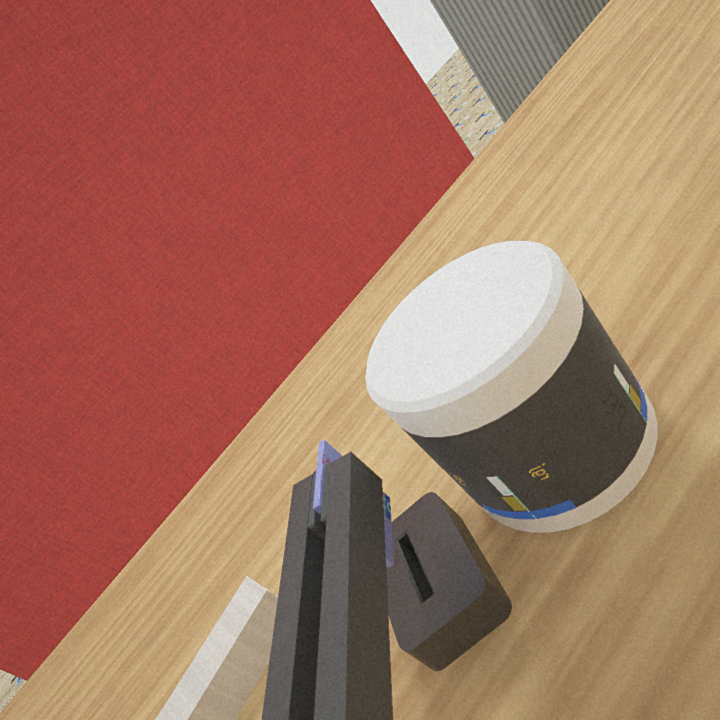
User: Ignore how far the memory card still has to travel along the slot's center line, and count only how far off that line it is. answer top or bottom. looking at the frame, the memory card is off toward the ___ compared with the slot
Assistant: top
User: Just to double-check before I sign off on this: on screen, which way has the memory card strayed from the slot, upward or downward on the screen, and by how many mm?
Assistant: Upward, 3.3 mm
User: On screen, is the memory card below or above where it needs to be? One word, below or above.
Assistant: above
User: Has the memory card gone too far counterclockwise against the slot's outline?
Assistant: No
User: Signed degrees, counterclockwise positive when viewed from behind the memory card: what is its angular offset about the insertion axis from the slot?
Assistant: -17
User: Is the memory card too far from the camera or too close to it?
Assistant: Too close to the camera, by 1.5 mm.
